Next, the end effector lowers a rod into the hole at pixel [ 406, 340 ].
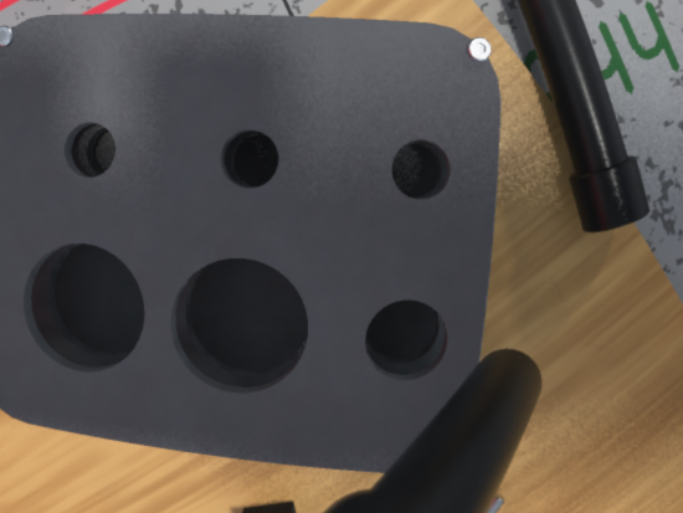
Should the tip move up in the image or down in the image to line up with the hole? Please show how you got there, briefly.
Tip at (508, 380), hole at (406, 340)
Gap along the axis ≈ 12.1 mm
Pushed straight in, it lands at (496, 365)
Its miss has a component of 25.7 px down in the image
Scale that way ≈ 4.27 px/mm
Offset = 25.7 / 4.27 = 6.0 mm
Answer: Up
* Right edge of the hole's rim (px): (447, 340)
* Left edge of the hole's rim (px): (365, 340)
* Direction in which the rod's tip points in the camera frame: [0.56, -0.01, 0.83]
